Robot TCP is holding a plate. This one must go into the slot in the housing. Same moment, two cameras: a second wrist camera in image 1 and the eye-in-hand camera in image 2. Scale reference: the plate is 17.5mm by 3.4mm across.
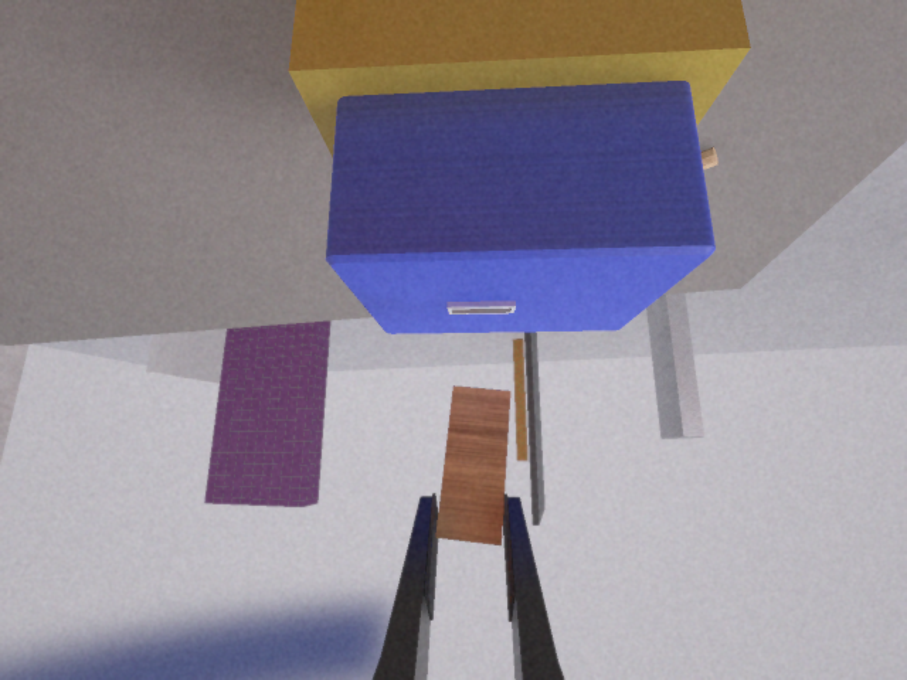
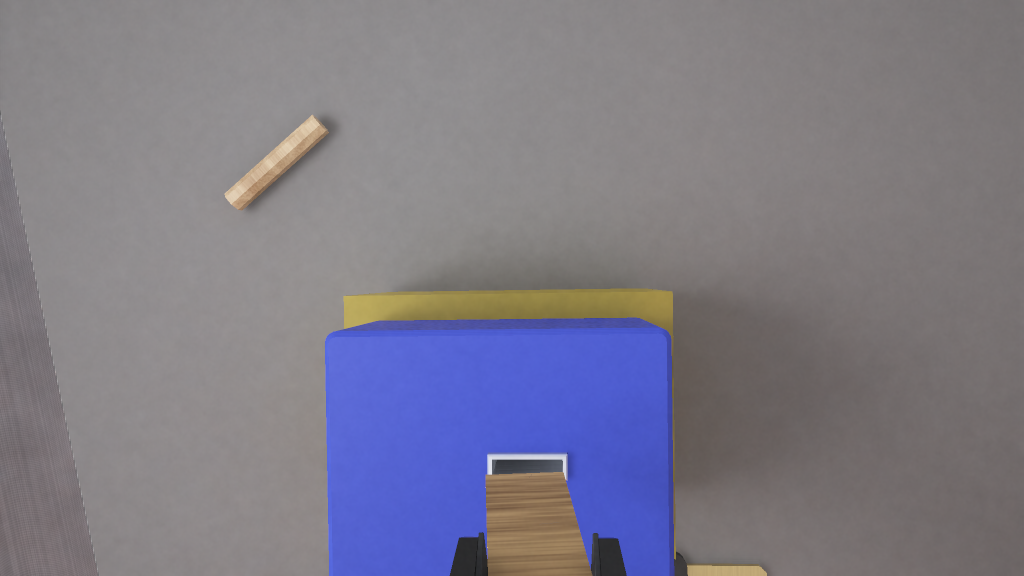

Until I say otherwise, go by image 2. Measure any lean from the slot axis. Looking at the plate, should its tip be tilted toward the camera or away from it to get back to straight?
away

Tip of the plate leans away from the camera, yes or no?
No

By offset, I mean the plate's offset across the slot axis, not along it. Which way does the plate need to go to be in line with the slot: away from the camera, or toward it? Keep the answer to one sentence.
It needs to go away from the camera.

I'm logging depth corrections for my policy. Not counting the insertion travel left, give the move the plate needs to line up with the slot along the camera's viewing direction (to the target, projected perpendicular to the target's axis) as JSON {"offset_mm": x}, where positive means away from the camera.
{"offset_mm": 4}

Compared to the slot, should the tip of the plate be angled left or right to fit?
Right.

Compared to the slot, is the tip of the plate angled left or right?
Left.
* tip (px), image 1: [481, 389]
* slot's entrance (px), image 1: [481, 311]
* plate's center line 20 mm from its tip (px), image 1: [475, 456]
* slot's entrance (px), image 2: [527, 467]
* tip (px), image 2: [524, 480]
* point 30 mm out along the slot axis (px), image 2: [522, 506]
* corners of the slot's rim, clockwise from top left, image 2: [491, 459], [562, 459], [562, 476], [492, 476]
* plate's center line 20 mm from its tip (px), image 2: [531, 526]
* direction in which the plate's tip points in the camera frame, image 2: [-0.05, -0.18, 0.98]
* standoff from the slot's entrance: 24 mm
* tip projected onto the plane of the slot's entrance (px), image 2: [527, 452]
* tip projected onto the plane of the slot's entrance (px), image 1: [480, 314]
